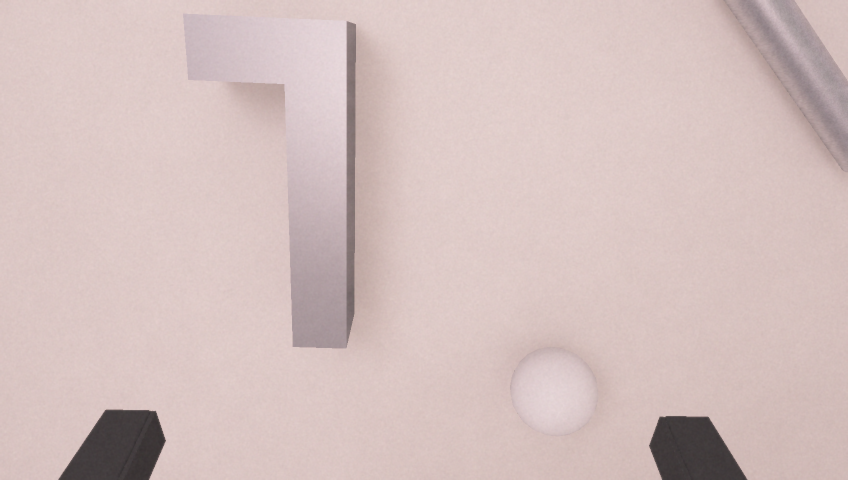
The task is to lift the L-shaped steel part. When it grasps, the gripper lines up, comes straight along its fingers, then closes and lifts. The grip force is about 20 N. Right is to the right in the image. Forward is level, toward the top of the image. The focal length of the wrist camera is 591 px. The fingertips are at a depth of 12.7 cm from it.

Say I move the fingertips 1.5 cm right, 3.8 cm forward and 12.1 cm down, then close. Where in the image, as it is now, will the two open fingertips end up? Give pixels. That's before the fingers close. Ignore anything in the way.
(314, 152) and (586, 157)

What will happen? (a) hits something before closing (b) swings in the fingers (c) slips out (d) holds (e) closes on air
a

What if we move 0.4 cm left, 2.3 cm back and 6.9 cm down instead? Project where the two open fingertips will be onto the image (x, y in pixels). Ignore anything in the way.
(242, 357) and (555, 362)

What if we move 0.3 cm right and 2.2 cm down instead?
(211, 371) and (634, 377)

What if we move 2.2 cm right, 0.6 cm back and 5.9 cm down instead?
(311, 325) and (648, 330)

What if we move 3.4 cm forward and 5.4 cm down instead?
(223, 205) and (595, 212)
